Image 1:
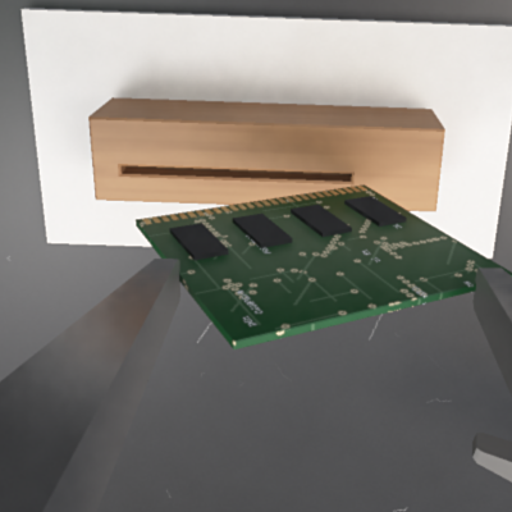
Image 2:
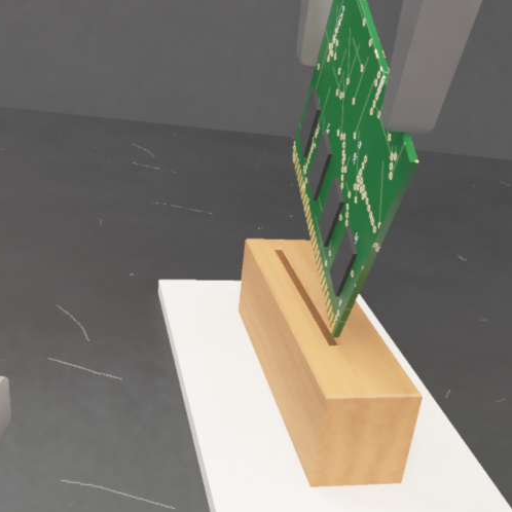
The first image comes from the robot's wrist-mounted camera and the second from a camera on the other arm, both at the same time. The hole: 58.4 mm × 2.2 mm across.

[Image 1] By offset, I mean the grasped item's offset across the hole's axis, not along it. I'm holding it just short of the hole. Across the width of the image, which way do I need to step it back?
To the left.
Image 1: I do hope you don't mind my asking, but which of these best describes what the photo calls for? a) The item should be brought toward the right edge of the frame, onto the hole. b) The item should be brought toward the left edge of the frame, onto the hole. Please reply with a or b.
b
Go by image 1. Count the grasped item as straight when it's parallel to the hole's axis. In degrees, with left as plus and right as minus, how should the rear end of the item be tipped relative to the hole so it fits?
+27.9°
